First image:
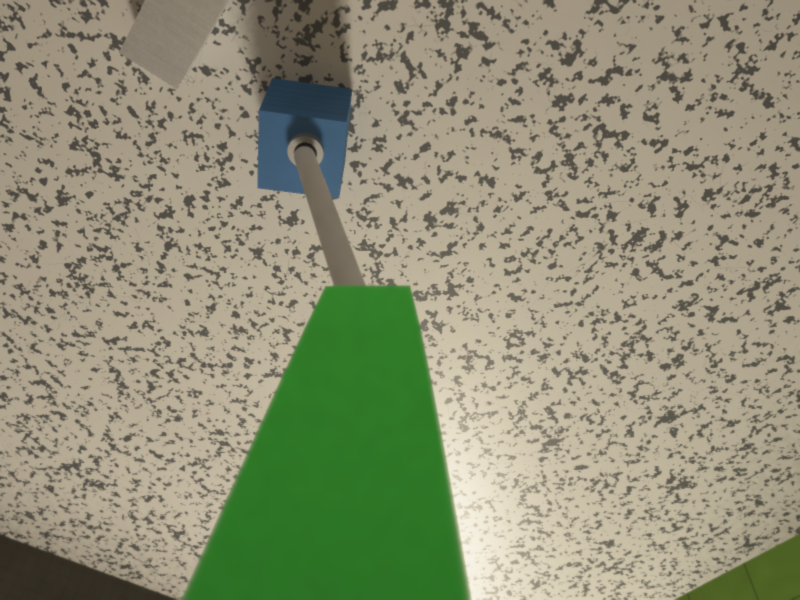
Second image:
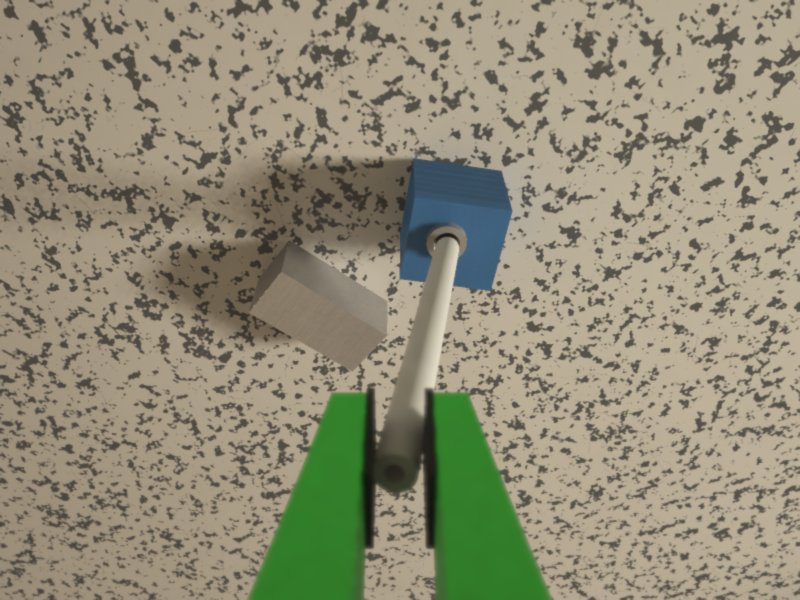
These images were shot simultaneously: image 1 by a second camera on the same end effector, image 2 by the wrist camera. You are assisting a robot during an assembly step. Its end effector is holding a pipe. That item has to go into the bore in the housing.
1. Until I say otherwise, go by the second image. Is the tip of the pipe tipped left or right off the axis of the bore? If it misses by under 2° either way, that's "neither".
Right
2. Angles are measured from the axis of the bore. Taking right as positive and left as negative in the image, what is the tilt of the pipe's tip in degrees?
5°
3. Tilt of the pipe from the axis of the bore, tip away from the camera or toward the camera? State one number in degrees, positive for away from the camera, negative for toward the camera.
+15
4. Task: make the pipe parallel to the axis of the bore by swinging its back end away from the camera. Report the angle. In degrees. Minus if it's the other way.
+15
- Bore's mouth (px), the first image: (305, 152)
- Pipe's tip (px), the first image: (304, 156)
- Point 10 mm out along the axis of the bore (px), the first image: (301, 167)
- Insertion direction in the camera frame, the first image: [0.02, -0.62, 0.79]
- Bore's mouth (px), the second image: (446, 244)
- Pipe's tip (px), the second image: (447, 248)
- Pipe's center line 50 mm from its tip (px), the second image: (433, 308)
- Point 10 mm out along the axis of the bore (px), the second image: (448, 261)
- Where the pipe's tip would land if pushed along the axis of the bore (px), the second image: (446, 244)
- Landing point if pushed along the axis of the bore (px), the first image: (305, 153)
